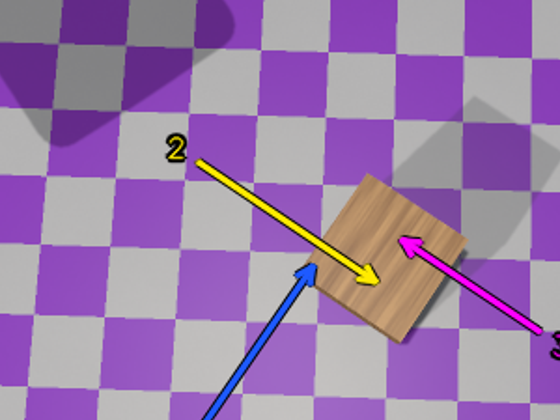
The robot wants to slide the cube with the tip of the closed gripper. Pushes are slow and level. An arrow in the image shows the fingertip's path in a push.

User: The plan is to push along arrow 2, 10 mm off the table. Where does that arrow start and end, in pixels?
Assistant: From (198, 162) to (375, 281)

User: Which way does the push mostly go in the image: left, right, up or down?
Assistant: right

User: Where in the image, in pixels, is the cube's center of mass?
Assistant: (383, 262)

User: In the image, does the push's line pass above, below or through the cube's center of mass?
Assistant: Below it

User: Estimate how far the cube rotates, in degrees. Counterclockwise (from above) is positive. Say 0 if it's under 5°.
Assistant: 42
